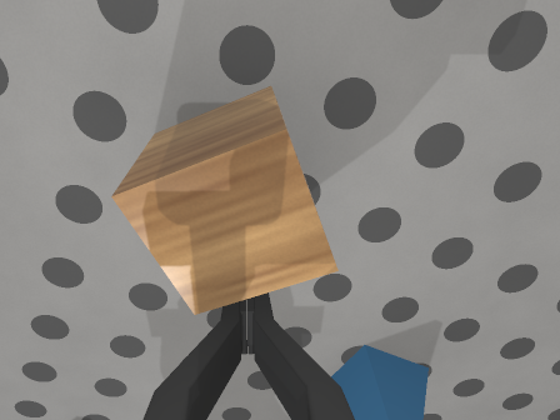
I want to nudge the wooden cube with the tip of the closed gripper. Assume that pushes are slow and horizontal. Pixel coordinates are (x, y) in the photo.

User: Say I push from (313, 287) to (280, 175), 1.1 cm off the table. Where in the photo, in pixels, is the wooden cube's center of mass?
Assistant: (235, 193)

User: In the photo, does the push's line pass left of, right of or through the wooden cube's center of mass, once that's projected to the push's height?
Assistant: Right of it

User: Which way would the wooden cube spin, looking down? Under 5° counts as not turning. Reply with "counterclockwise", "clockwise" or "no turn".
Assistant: counterclockwise
